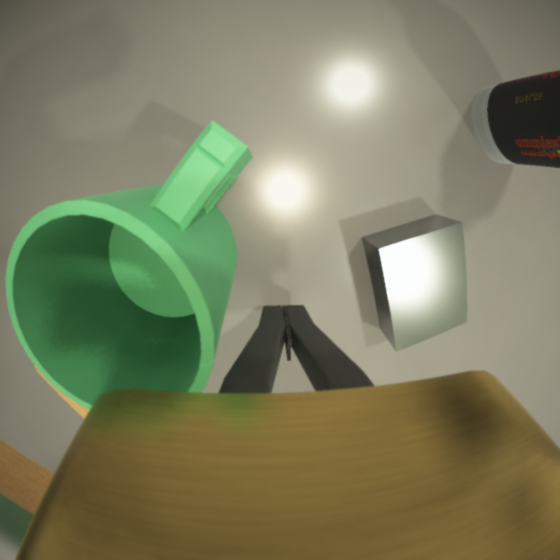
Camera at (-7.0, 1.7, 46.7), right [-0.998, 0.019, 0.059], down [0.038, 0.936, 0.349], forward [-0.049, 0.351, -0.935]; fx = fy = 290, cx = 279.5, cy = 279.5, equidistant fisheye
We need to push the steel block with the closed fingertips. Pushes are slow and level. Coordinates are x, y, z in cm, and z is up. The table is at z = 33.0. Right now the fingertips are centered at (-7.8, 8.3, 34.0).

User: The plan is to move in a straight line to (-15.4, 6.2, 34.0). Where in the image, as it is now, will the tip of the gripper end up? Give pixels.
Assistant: (427, 269)

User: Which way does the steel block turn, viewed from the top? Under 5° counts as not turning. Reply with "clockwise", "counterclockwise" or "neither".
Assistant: clockwise

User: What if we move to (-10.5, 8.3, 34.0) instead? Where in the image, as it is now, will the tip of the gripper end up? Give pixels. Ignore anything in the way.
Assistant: (337, 311)

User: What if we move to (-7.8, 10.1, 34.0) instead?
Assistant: (284, 346)
